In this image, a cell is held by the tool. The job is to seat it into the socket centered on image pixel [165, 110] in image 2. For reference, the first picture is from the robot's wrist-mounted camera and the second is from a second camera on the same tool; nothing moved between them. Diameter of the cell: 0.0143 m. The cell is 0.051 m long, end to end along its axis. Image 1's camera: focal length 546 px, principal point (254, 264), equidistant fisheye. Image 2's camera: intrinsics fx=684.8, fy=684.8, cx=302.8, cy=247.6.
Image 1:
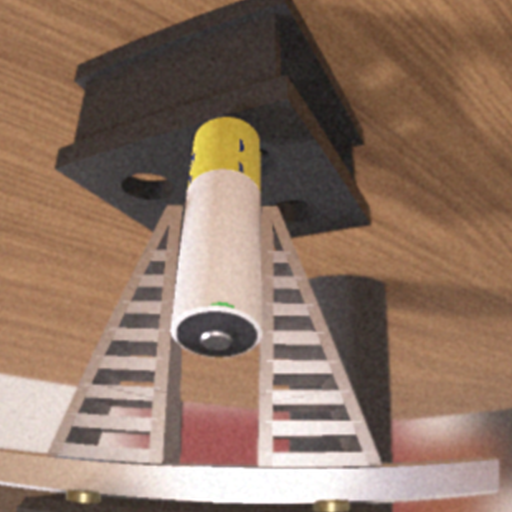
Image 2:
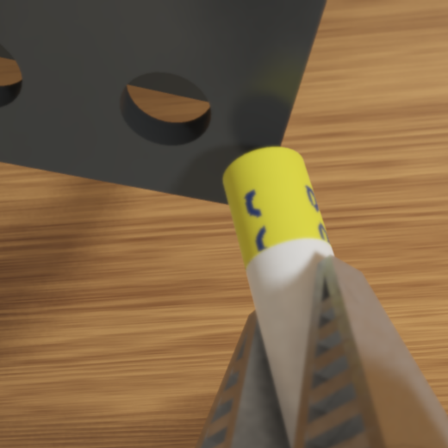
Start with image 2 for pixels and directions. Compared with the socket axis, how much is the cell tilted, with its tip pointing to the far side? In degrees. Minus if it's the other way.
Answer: -11
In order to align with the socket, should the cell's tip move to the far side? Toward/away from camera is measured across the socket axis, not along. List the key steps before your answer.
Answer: Image 2: tip at (263, 170), socket at (165, 110)
Image 1: tip at (227, 143), socket at (247, 163)
Let g be the gap along the axis, d the offset away from image 2's camera, and s the offset to the right in image 2
s ≈ 17.6 mm
In image 2 it looks 5.9 mm out along the axis: 0.62 g + 0.78 d - 0.09 s = 5.9
In image 1 it looks -4.2 mm out along the axis: 0.86 g - 0.26 d - 0.44 s = -4.2
Solving: g = 5.7 mm, d = 5.1 mm
Final answer: No
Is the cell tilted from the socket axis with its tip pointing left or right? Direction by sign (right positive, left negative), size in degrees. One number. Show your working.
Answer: Tip at (263, 170)
20 mm back along its center line: (292, 272)
If it were straight, that would be at (258, 259)
The difference has a component of 38.4 px right
At about 6.35 px/mm, that's 38.4 / 6.35 = 6.0 mm
Its tail end leans asin(6.0 / 20) = 17° that way, so its tip points left
Final answer: -17
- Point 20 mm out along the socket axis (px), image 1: (245, 235)
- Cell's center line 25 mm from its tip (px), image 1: (222, 223)
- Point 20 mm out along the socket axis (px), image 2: (148, 193)
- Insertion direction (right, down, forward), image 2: [0.00, -0.75, 0.66]
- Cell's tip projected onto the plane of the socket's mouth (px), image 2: (264, 149)
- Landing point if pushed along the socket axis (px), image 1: (227, 122)
